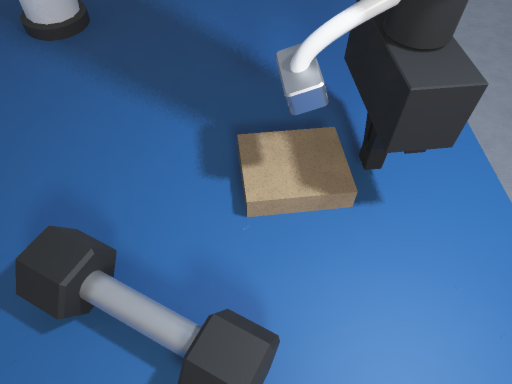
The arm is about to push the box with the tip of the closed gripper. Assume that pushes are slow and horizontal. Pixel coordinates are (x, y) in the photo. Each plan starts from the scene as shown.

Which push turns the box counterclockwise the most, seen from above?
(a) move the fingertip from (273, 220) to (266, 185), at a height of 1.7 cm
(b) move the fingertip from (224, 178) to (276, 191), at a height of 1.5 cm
(b)
